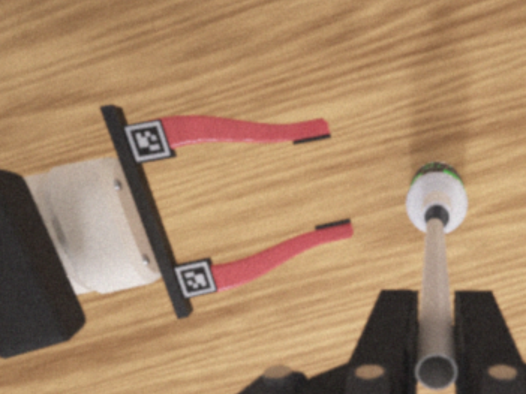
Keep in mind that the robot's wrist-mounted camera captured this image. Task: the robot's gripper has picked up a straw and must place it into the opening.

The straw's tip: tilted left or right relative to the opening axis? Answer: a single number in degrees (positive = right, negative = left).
0

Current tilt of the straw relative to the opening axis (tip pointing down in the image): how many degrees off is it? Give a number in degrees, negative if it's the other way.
+2

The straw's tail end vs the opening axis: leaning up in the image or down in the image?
up

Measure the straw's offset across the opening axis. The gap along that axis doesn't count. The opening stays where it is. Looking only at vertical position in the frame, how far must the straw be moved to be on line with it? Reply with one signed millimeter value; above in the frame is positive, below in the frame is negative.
+5 mm

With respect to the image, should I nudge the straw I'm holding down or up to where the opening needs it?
up

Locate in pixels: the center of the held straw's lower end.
(434, 227)

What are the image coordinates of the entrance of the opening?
(436, 217)

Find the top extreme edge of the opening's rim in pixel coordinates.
(436, 204)

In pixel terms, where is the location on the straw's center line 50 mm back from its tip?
(435, 251)

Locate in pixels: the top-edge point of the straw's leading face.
(434, 218)

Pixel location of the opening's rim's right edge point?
(449, 217)

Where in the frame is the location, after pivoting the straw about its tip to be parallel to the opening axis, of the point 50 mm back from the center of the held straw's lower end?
(434, 255)

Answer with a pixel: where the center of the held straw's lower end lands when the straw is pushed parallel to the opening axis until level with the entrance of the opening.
(434, 226)
